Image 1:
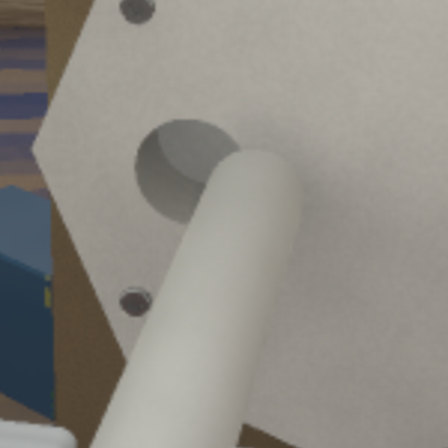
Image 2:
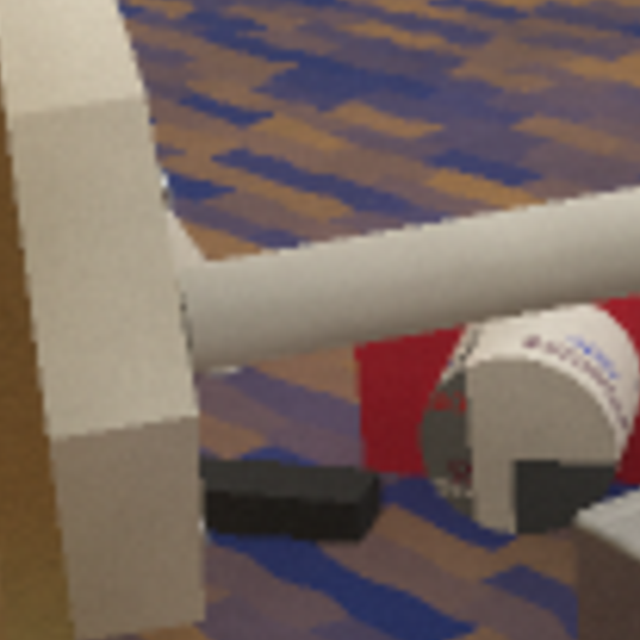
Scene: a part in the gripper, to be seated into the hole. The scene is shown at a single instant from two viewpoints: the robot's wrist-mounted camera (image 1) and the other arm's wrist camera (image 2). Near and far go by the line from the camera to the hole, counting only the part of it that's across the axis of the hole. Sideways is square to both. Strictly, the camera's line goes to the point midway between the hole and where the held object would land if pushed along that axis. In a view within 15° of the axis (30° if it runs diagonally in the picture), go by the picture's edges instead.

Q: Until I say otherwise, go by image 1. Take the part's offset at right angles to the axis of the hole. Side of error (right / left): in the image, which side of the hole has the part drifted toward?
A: Right
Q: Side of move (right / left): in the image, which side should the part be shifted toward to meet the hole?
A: Left
